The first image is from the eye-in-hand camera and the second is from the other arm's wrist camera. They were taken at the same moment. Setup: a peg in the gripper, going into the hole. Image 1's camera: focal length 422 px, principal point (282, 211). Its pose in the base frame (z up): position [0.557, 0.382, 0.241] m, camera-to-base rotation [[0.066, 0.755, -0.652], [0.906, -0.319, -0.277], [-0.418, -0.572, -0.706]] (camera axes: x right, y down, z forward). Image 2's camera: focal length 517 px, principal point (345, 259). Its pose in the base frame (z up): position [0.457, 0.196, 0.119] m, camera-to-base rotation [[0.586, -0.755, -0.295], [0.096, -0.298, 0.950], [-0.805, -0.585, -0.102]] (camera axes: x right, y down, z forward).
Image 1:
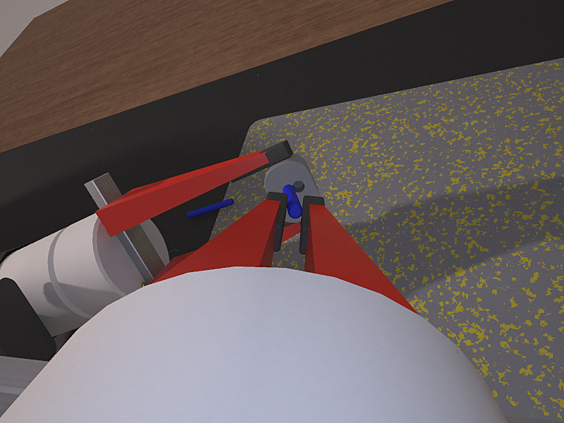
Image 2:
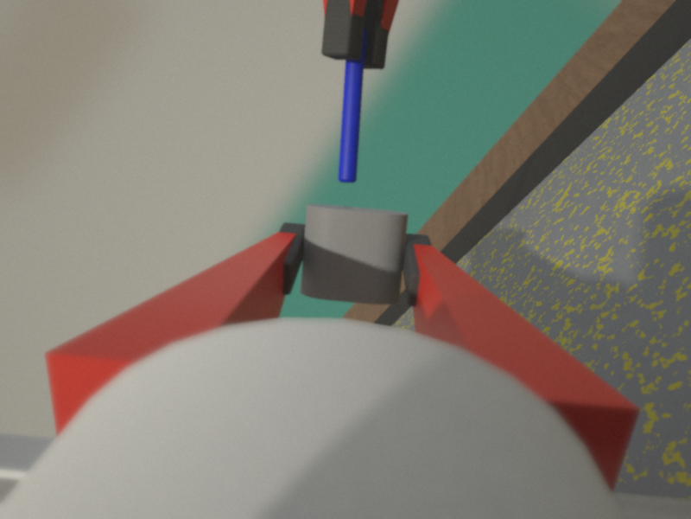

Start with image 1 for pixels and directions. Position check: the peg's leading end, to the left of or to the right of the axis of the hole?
Left
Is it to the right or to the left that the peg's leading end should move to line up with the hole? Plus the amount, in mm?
Right, 5 mm
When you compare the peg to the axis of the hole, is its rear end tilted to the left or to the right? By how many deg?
Right, 3.1°
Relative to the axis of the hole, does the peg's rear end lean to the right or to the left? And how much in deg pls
Right, 3.1°
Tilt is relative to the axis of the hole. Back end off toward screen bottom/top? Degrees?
Toward screen top, 3.1°
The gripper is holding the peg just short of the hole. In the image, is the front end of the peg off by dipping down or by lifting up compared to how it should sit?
down
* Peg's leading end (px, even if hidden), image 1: (288, 190)
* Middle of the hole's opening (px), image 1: (298, 186)
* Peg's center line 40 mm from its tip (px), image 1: (295, 211)
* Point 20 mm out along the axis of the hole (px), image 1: (299, 197)
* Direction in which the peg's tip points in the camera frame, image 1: [-0.04, -0.23, 0.97]
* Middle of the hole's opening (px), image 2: (352, 208)
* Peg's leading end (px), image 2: (347, 182)
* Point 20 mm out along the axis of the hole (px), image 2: (358, 135)
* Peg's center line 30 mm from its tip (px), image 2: (354, 70)
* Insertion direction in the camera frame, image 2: [-0.09, 0.99, 0.14]
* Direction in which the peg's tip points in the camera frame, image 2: [-0.06, 1.00, 0.07]
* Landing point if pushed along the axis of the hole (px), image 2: (344, 208)
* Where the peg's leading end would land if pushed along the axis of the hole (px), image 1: (288, 186)
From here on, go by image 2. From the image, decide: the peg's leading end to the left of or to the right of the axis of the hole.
Left
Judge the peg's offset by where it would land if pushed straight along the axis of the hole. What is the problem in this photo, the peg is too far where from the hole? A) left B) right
A
